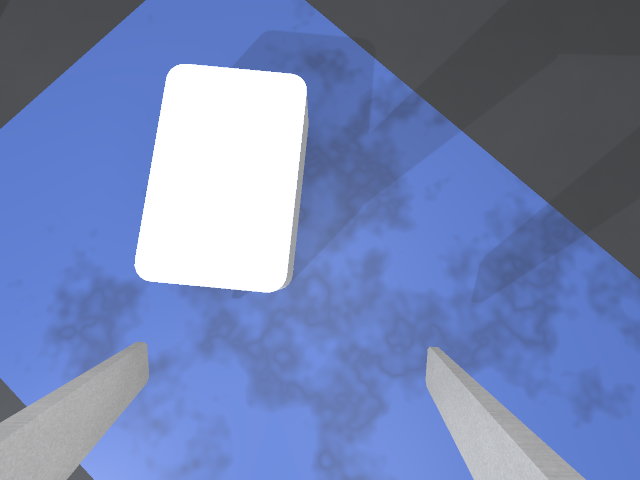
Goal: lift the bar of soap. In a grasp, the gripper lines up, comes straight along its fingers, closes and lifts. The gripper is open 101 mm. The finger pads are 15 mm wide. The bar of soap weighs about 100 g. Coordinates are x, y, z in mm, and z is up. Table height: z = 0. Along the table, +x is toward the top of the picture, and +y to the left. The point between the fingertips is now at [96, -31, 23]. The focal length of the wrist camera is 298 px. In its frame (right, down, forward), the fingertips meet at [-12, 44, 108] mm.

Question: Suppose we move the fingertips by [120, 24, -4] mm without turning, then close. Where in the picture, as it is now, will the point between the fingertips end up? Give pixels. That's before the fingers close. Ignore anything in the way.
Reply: [236, 64]

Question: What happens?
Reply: It slips out as the fingers close.

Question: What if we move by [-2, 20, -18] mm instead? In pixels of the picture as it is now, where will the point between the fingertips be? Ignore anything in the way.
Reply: [243, 354]

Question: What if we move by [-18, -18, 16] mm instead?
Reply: [341, 441]
